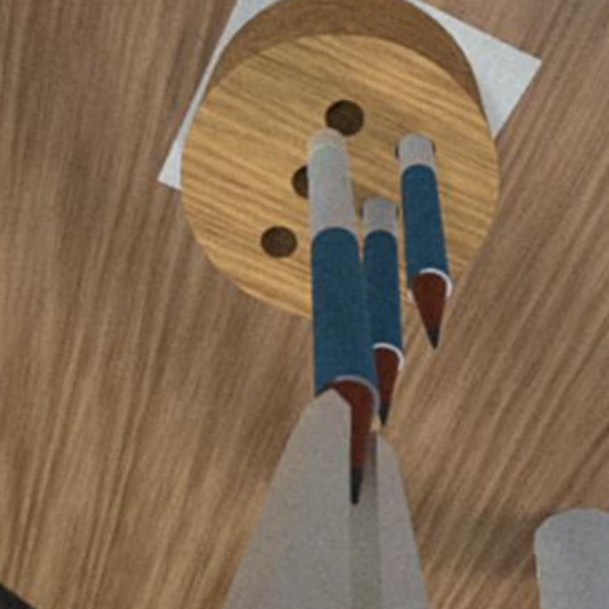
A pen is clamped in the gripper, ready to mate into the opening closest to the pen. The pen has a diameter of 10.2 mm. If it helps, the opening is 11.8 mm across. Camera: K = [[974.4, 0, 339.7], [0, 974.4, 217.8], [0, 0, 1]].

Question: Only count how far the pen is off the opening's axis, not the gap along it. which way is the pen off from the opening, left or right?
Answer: left
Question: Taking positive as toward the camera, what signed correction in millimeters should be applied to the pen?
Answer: -2.6 mm
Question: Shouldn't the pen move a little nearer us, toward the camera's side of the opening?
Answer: No
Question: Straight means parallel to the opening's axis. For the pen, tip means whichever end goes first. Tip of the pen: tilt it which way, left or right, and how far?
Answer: 3° to the right
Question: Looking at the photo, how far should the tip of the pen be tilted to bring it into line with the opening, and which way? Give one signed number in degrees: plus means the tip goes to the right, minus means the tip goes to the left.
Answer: 3°
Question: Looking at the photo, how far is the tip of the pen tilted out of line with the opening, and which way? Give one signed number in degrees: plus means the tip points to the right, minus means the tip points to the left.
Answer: -3°
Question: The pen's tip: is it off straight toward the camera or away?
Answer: Away, by 5°.
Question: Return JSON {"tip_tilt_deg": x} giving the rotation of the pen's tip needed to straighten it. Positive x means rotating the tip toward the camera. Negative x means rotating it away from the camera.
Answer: {"tip_tilt_deg": 5}
